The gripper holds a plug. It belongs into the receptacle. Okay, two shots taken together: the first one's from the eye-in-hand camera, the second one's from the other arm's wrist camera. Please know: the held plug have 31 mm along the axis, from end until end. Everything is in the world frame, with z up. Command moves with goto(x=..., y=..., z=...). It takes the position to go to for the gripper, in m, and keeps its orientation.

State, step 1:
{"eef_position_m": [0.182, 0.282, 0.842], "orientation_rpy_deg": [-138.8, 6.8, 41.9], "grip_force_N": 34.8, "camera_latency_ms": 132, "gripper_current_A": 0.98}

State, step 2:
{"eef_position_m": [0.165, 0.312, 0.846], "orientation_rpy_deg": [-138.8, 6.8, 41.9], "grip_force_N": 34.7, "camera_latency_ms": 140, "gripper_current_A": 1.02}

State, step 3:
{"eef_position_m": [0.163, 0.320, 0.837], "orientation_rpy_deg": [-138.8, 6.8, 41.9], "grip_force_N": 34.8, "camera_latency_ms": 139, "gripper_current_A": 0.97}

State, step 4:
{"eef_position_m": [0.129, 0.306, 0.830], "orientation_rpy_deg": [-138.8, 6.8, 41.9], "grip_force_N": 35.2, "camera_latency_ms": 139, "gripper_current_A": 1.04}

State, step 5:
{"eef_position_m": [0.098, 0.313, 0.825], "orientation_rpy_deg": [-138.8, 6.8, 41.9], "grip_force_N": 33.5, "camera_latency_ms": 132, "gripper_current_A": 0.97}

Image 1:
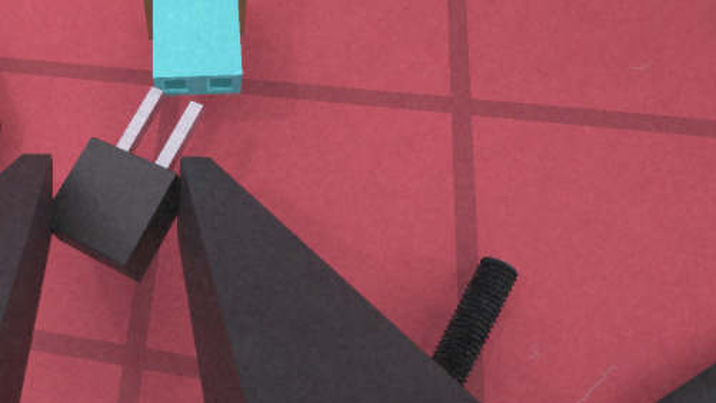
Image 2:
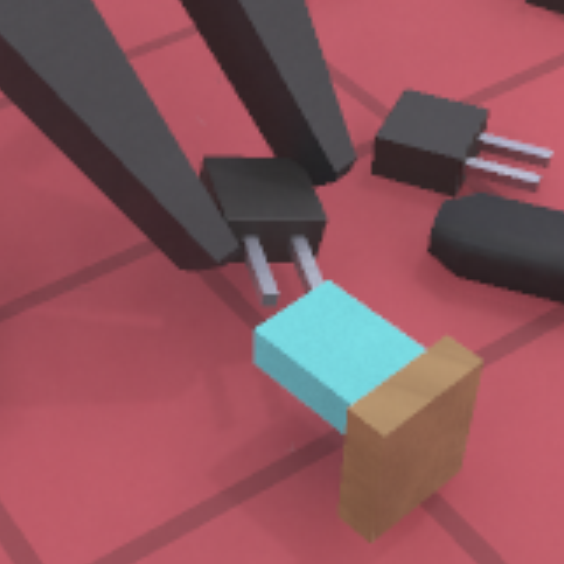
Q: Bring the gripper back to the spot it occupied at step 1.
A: goto(x=0.182, y=0.282, z=0.842)
